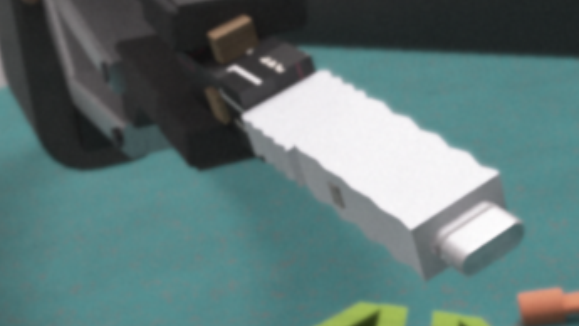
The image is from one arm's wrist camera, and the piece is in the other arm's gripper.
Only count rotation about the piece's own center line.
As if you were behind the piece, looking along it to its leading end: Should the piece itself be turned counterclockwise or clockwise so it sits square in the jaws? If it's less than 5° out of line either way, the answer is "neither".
Counterclockwise
